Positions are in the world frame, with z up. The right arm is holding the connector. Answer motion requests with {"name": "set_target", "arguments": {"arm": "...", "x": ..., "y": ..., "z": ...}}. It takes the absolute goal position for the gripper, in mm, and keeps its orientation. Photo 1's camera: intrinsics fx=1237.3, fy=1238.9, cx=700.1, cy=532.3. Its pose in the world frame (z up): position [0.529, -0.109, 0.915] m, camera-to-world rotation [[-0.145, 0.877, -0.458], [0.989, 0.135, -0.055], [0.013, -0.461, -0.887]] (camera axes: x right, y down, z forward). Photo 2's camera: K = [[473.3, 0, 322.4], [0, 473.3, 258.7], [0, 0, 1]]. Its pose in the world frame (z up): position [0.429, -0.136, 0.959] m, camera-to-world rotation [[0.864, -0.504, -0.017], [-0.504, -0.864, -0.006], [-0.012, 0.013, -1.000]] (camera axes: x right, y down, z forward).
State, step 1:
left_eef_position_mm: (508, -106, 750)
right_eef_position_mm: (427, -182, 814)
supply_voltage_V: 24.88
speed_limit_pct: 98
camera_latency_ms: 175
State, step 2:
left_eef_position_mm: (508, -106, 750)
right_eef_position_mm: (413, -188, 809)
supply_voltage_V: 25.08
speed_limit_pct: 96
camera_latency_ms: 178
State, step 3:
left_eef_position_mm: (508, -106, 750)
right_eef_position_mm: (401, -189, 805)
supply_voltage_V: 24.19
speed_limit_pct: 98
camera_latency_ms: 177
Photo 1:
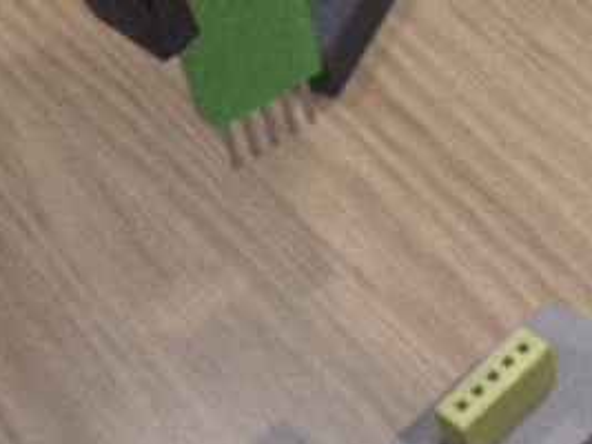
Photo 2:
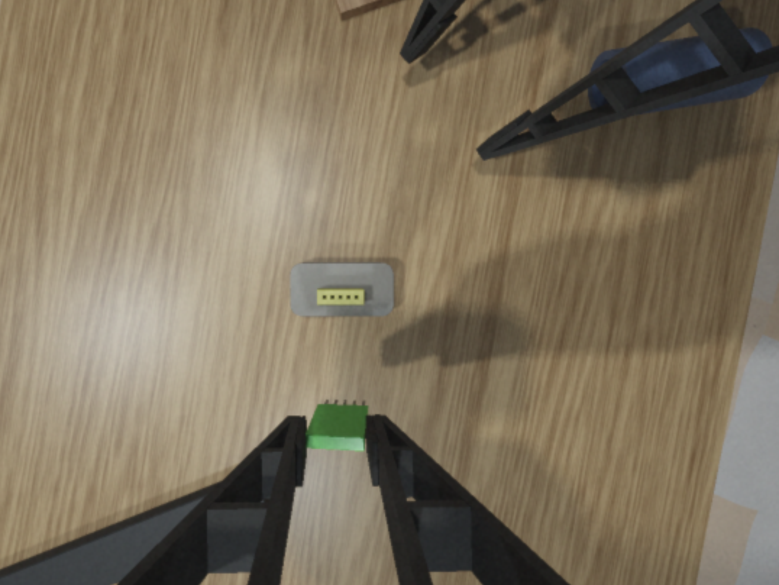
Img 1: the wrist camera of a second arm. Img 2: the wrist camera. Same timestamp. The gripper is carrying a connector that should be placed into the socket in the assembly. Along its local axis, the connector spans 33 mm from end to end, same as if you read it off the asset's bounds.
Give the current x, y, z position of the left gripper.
(508, -106, 750)
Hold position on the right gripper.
{"name": "set_target", "arguments": {"arm": "right", "x": 401, "y": -189, "z": 805}}
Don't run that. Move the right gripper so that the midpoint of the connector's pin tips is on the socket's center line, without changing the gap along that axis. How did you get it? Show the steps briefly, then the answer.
Now at (401, -189, 805)
Move by (18, 33, 0)
x: 401 + 18 = 419
y: -189 + 33 = -156
z: 805 + 0 = 805
Final answer: {"name": "set_target", "arguments": {"arm": "right", "x": 419, "y": -156, "z": 805}}
